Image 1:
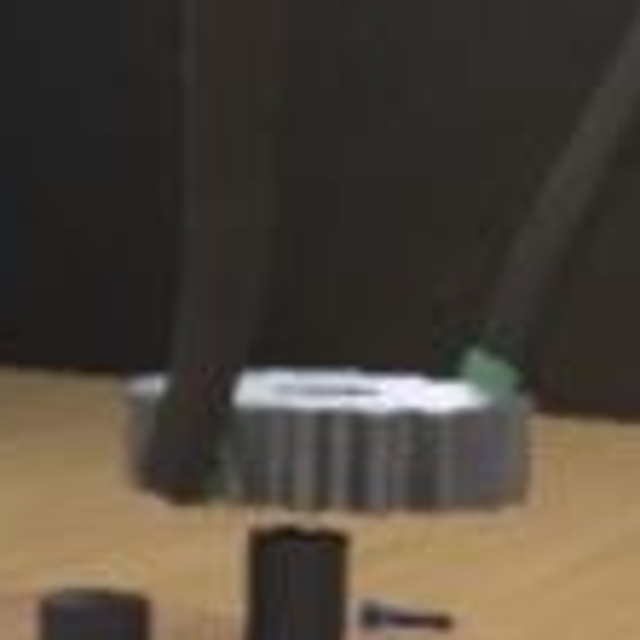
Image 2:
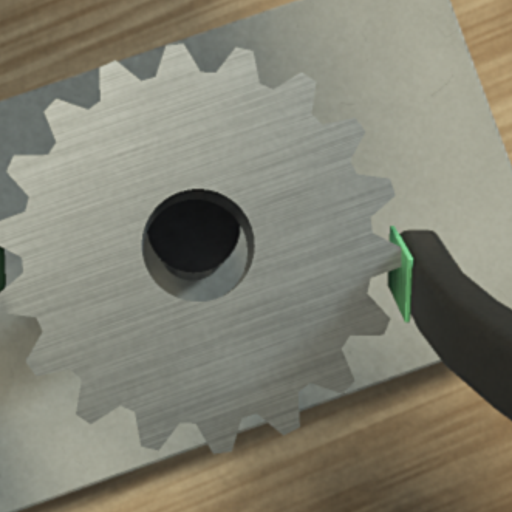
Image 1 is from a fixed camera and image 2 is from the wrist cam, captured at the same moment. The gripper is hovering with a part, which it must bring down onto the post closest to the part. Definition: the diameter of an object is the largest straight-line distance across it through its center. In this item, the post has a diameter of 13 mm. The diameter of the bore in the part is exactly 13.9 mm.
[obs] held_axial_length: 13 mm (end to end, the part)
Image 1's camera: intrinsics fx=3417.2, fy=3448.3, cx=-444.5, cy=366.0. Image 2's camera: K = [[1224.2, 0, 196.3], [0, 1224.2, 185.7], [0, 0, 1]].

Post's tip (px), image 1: (298, 533)
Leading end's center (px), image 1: (323, 491)
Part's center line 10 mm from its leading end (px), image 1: (326, 412)
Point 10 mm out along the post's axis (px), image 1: (301, 455)
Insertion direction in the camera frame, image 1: [-0.01, 0.99, 0.12]
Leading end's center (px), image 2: (195, 251)
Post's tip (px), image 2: (193, 225)
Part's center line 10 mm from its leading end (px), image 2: (197, 246)
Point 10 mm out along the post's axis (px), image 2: (193, 220)
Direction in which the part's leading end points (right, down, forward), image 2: [-0.03, 0.11, 0.99]
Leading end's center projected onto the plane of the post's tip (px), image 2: (195, 253)
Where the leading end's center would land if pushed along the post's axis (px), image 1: (322, 537)
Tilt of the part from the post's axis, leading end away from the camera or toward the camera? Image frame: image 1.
Toward
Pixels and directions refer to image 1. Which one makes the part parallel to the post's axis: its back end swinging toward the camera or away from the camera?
Toward
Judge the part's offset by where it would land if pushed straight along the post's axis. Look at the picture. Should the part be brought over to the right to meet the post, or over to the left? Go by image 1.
left
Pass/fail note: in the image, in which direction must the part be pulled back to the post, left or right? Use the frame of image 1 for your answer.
Left
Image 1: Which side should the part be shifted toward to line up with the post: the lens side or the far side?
the far side
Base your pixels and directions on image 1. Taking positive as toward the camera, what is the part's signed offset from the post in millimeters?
+2.4 mm
